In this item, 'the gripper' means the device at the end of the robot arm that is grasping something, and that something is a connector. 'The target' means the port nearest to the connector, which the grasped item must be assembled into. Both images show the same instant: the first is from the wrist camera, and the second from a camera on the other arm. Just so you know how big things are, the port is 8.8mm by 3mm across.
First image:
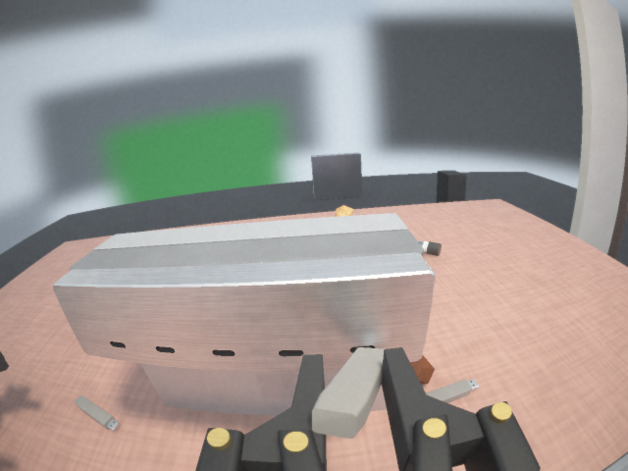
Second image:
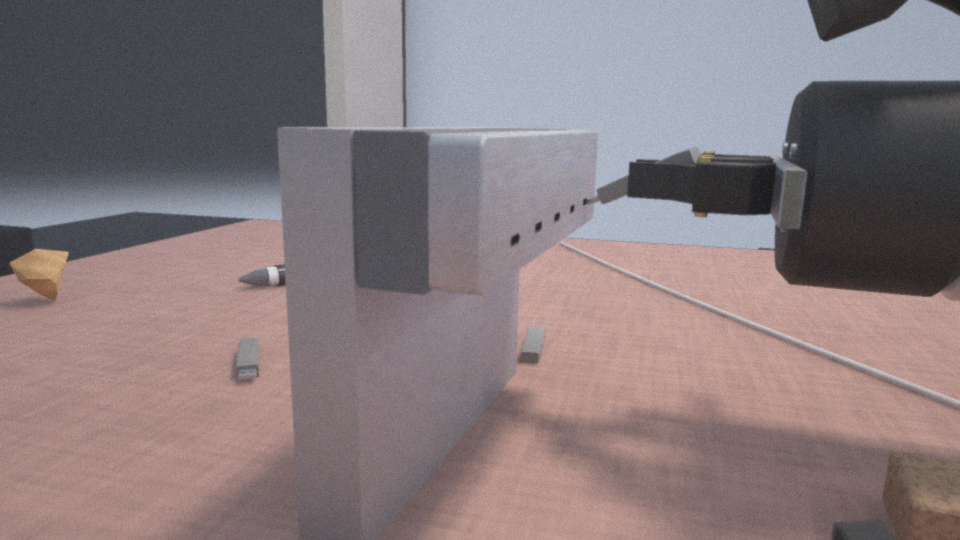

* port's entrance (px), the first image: (362, 349)
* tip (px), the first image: (375, 351)
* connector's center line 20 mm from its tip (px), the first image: (364, 372)
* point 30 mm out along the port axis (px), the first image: (374, 421)
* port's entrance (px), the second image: (584, 201)
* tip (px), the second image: (590, 201)
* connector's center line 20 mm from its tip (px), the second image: (630, 183)
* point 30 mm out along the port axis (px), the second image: (658, 206)
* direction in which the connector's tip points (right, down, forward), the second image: [-0.69, 0.28, 0.67]
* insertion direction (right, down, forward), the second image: [-0.94, -0.09, 0.33]
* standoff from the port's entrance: 2 mm
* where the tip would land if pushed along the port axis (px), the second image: (586, 201)
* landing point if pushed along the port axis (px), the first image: (375, 348)

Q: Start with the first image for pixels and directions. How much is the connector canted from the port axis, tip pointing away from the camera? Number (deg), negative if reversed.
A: 29.8

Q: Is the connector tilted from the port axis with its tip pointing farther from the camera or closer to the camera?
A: farther

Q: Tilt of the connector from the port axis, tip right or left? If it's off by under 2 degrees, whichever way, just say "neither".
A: right

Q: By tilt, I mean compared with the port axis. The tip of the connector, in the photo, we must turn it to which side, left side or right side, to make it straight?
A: left

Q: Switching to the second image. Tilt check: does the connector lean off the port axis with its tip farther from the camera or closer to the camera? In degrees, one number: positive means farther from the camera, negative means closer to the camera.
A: 23.4

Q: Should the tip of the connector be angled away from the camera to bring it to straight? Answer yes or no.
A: no
